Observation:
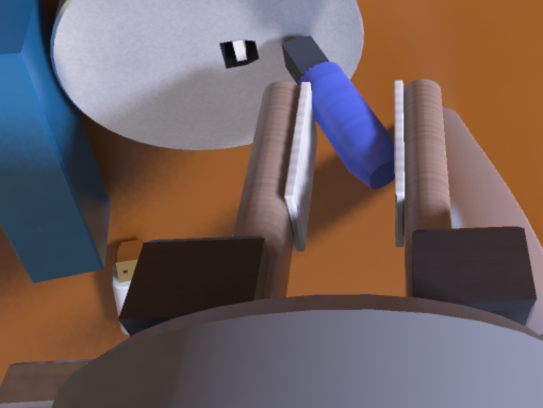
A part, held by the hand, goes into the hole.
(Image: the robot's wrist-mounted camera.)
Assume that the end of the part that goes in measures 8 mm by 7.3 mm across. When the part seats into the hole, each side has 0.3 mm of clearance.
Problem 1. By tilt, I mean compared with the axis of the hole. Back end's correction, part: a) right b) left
b
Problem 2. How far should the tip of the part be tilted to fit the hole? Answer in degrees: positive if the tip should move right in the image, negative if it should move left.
+16°
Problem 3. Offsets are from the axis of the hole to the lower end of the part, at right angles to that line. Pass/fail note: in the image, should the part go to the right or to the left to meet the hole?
To the left
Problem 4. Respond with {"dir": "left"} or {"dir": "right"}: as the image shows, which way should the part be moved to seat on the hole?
{"dir": "left"}
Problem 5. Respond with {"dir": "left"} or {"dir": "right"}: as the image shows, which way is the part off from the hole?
{"dir": "right"}
